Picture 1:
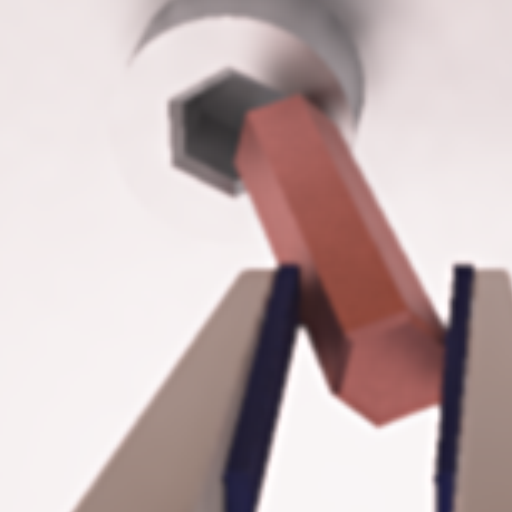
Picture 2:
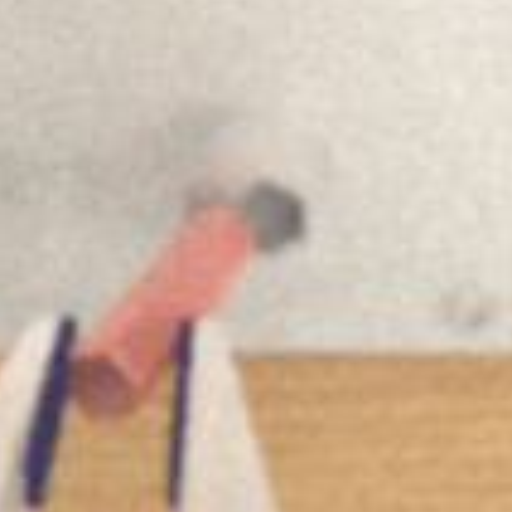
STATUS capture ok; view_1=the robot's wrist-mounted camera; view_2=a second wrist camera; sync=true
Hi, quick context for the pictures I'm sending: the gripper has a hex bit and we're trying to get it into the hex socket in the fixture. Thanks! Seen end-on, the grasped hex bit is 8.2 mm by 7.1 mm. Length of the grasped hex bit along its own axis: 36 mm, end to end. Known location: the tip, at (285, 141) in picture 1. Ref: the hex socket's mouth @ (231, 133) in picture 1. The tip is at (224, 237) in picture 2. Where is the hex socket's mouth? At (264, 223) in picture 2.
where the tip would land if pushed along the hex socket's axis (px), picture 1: (289, 127)

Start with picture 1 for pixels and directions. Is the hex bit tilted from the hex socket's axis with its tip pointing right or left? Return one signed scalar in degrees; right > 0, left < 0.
-16

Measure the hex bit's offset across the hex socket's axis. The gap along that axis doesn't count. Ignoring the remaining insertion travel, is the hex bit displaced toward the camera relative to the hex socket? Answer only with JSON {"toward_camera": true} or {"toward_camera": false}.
{"toward_camera": true}
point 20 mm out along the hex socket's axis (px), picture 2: (267, 301)
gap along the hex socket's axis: 2.8 mm

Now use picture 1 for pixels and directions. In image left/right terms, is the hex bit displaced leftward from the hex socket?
No
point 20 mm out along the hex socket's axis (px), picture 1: (191, 246)
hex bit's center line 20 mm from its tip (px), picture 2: (162, 311)

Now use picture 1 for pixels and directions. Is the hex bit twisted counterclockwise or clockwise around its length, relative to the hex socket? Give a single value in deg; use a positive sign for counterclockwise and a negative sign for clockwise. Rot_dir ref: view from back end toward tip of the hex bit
-15

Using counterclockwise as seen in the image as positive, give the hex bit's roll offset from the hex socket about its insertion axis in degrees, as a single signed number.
-15
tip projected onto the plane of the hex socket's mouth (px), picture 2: (224, 227)
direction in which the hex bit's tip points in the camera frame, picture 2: [0.29, -0.27, 0.92]
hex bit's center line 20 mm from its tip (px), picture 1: (339, 256)
